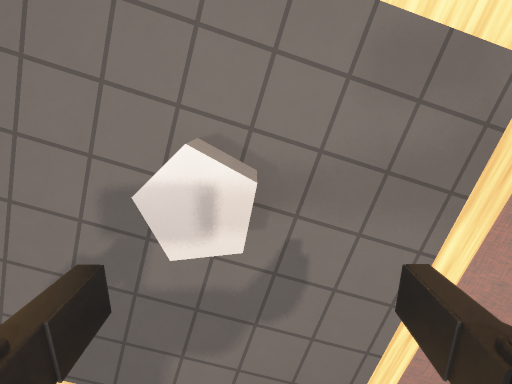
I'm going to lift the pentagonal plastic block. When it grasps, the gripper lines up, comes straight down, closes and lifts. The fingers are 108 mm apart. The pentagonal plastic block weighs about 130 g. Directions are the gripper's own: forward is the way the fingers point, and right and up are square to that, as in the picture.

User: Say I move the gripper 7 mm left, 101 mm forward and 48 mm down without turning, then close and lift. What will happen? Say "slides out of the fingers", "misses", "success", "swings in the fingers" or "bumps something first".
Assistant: misses

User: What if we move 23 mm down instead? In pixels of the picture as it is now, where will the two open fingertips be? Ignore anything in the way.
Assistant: (116, 339) and (390, 338)

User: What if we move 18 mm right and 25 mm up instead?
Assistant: (149, 226) and (459, 226)

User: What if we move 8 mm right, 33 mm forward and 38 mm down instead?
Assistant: (164, 313) and (372, 312)
